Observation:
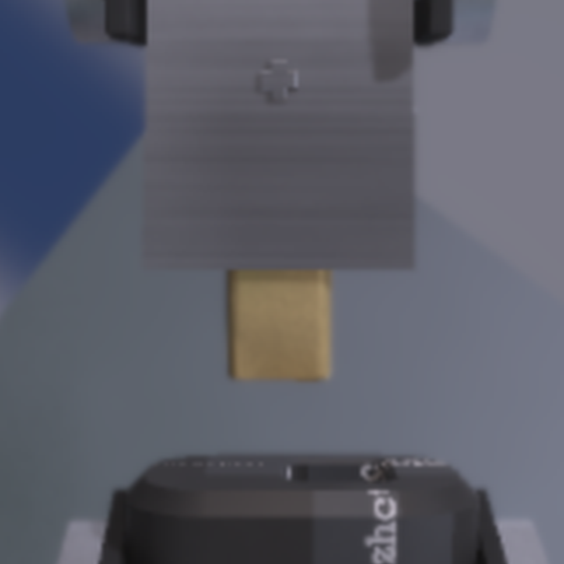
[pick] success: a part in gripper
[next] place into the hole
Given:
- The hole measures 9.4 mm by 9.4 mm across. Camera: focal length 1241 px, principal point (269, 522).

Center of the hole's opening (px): (337, 469)
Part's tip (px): (279, 372)
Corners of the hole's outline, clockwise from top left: (285, 459), (384, 459), (394, 480), (286, 480)
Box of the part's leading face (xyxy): [228, 364, 327, 381]
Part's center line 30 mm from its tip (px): (281, 16)
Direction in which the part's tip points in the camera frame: [0.00, 0.96, 0.28]
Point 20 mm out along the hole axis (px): (340, 245)
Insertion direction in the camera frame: [0.00, 0.97, 0.25]
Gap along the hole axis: 8.8 mm
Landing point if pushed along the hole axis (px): (279, 467)

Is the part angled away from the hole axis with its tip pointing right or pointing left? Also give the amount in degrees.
0°

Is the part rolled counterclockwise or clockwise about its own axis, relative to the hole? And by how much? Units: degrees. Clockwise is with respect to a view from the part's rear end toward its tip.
Clockwise, 2°

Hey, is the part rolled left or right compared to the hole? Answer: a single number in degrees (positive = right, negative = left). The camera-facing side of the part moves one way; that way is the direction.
-2
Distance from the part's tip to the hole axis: 5.4 mm
